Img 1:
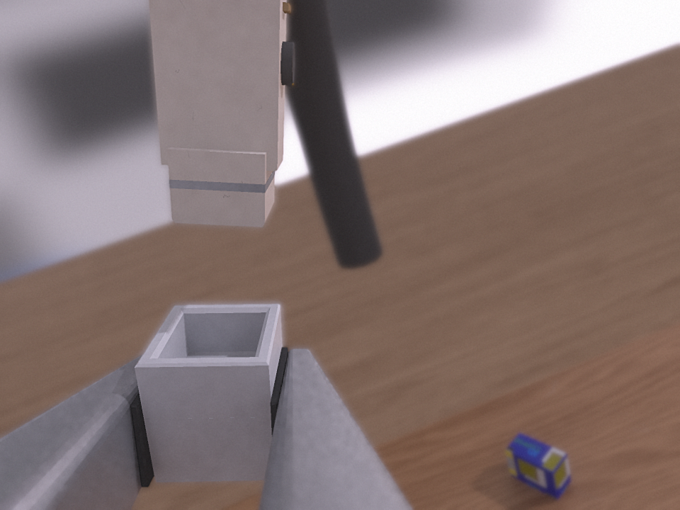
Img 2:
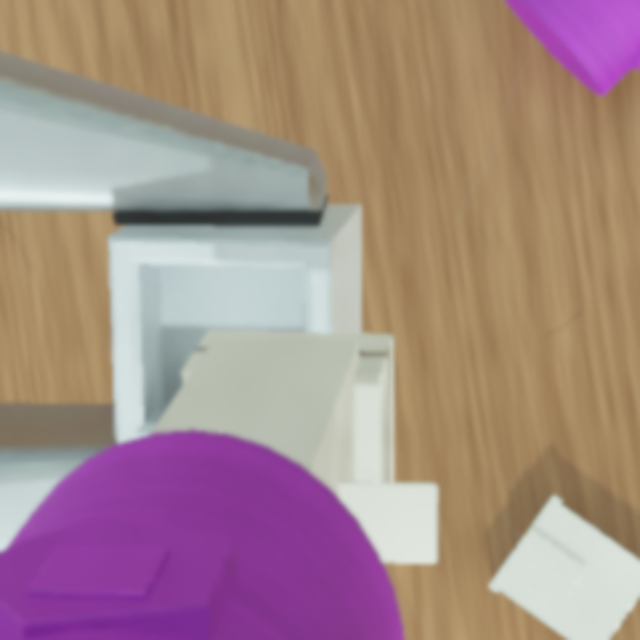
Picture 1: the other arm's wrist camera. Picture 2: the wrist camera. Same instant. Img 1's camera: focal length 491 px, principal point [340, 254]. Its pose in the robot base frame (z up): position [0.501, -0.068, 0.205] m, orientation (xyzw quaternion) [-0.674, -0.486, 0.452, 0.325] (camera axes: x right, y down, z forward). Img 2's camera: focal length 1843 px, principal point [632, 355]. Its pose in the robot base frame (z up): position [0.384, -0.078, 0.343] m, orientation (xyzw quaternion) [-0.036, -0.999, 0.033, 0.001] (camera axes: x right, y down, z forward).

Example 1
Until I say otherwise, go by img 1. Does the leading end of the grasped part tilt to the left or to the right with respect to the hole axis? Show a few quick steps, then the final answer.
Leading end at [227, 213]
30 mm back along its center line: [223, 34]
If it were straight, that would be at [211, 33]
The difference has a component of 11.8 px to the right
At about 6.38 px/mm, that's 11.8 / 6.38 = 1.8 mm
Its back end leans asin(1.8 / 30) = 3° that way, so its leading end points to the left
Answer: Left
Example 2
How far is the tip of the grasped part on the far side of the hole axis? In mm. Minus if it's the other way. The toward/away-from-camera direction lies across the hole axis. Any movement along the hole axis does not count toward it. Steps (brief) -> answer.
Img 1: leading end at [227, 213], hole at [215, 330]
Img 2: leading end at [303, 415], hole at [221, 347]
Let g be the gap along the axis, d the offset away from img 1's camera, and s the offset to the right in img 1
s ≈ 4.0 mm
In img 1 it looks 20.6 mm out along the axis: 0.87 g + 0.49 d - 0.01 s = 20.6
In img 2 it looks 0.0 mm out along the axis: 0.3 g - 0.77 d + 0.56 s = 0.0
Solving: g = 18.1 mm, d = 10.0 mm
Answer: 10.0
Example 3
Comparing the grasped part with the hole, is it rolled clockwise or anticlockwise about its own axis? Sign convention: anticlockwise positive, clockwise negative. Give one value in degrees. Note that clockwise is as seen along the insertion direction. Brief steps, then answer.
Across its leading end, its midline runs from [186, 211] to [268, 215]
Matched to the hole, that would run from [186, 211] to [268, 215]
So it's rolled about 0°
Answer: 0
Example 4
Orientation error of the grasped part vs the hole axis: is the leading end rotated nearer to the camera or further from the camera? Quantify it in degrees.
0 deg
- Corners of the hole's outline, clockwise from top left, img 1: [183, 309], [265, 308], [254, 354], [156, 355]
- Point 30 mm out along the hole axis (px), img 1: [197, 159]
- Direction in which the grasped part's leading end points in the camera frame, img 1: [-0.06, 0.94, 0.34]
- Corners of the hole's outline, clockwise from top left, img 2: [136, 264], [303, 268], [304, 428], [141, 425]
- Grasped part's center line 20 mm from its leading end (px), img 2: [268, 499]
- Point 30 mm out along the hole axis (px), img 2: [147, 431]
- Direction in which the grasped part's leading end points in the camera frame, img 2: [-0.04, -0.29, 0.96]
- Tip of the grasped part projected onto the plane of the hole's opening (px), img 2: [332, 366]
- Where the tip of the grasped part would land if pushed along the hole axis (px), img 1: [235, 302]
